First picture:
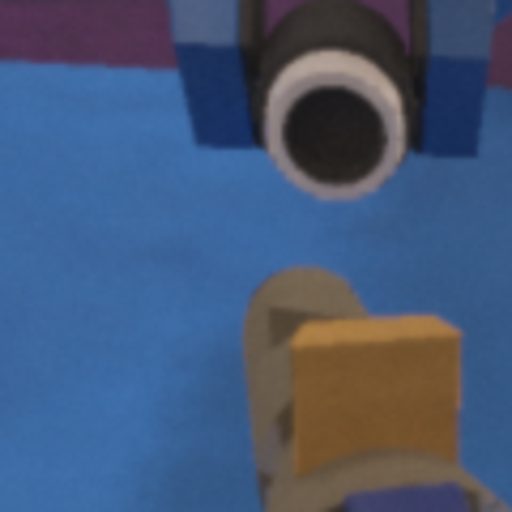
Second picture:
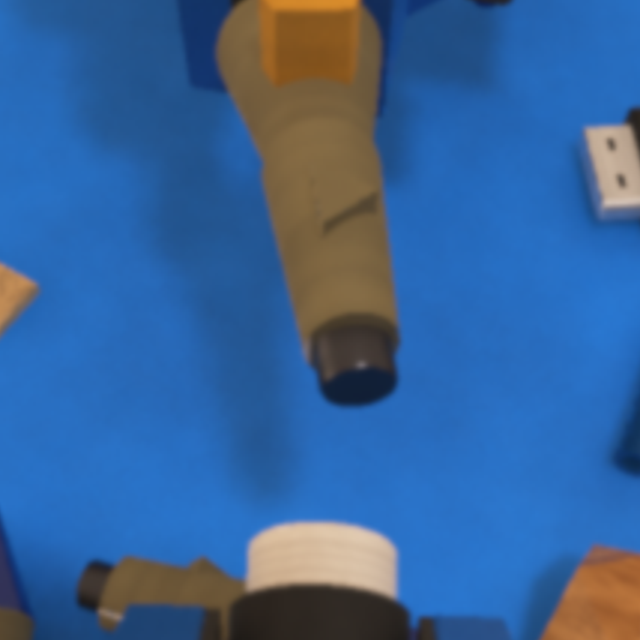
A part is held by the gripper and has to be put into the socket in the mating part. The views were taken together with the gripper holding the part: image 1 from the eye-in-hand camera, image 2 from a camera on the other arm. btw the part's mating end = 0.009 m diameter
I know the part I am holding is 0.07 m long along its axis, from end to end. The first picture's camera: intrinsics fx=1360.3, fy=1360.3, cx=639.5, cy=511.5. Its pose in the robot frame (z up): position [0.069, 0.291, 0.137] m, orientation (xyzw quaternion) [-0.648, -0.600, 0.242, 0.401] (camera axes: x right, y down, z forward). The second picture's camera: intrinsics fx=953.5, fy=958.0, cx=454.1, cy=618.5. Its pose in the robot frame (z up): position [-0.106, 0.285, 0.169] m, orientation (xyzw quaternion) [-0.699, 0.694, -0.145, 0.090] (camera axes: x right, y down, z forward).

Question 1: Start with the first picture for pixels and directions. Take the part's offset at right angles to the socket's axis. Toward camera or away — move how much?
9.3 mm toward the camera.
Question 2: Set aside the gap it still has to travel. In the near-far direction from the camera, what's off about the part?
It's too far from the camera.
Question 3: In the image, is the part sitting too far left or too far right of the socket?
Left
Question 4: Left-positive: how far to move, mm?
-2.4 mm
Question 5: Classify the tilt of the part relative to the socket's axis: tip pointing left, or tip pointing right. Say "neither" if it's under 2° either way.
left
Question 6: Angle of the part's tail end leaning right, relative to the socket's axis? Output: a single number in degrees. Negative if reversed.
10
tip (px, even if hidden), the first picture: [297, 311]
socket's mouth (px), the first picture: [335, 136]
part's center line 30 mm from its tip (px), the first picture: [357, 484]
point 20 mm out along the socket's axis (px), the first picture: [331, 208]
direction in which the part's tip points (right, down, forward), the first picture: [-0.34, -0.54, 0.77]
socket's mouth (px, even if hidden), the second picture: [323, 548]
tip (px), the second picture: [359, 387]
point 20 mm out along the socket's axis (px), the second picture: [330, 363]
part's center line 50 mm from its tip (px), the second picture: [296, 34]
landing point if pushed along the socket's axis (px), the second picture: [354, 580]
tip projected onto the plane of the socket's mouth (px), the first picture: [305, 220]
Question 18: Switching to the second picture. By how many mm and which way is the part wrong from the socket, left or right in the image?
3.1 mm right
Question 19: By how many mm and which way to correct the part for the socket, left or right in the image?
3.1 mm left
